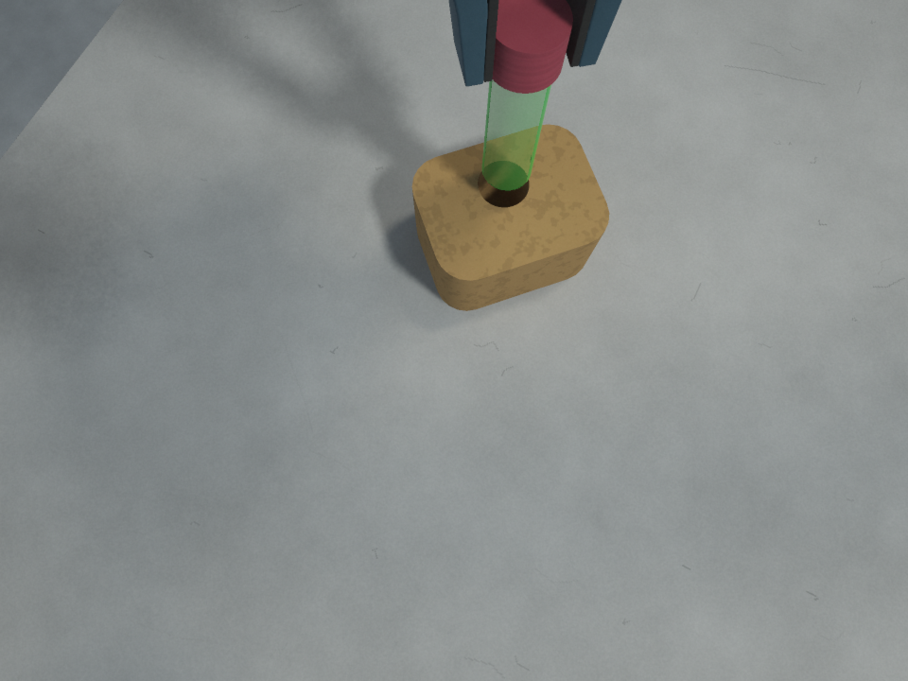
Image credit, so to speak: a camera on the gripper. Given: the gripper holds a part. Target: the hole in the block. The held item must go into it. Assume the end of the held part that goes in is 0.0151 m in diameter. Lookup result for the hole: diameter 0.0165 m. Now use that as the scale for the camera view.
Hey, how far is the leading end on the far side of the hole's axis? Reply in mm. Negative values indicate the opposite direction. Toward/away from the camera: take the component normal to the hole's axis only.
-0.2
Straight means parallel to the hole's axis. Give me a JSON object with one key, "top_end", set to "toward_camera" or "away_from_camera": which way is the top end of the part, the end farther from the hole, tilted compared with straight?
{"top_end": "away_from_camera"}
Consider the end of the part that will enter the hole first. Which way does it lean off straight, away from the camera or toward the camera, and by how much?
Toward the camera, 2.0°
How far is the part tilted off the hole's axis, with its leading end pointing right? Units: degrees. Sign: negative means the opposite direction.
0.8
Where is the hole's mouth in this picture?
(503, 183)
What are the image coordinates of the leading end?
(506, 170)
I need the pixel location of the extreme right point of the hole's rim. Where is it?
(528, 188)
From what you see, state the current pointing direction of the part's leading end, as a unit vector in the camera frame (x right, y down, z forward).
[0.00, 0.28, 0.96]
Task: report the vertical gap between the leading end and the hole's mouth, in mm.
9.2 mm
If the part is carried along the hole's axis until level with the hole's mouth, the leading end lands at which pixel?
(503, 184)
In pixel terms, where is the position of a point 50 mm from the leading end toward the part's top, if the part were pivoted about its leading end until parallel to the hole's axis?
(527, 58)
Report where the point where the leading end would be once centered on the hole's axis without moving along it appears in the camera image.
(506, 169)
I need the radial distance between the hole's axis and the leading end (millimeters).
0.2 mm
